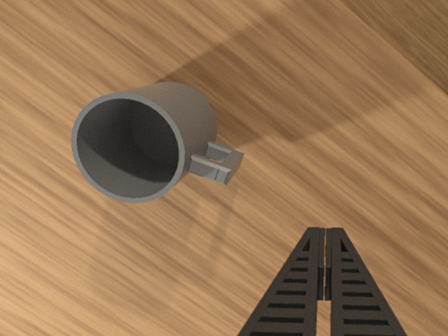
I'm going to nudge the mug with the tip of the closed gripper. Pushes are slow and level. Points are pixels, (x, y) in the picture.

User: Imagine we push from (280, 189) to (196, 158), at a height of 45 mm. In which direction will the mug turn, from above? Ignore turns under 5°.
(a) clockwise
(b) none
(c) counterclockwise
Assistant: b
